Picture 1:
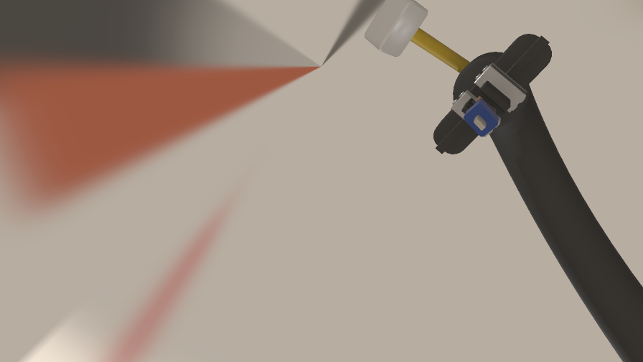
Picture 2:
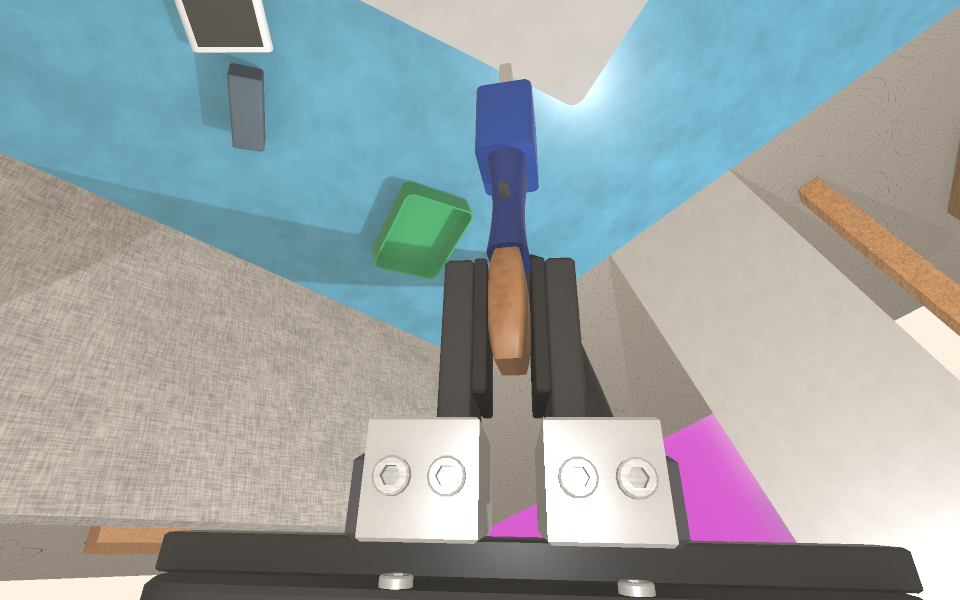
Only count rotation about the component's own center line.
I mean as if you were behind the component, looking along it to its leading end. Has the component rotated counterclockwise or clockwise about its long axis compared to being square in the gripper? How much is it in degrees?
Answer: 6 degrees counterclockwise

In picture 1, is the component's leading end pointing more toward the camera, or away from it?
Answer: Toward

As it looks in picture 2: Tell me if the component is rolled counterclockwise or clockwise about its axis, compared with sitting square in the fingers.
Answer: Counterclockwise
